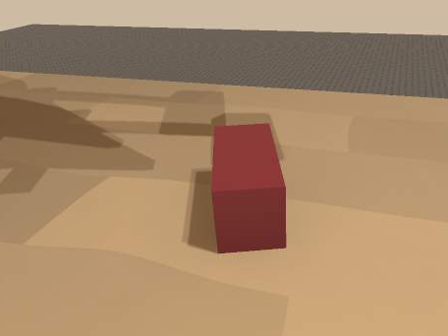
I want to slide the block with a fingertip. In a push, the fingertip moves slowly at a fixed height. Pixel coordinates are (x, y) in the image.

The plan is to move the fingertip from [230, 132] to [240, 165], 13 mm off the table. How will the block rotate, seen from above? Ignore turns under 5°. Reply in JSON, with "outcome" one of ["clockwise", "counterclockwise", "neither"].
{"outcome": "neither"}
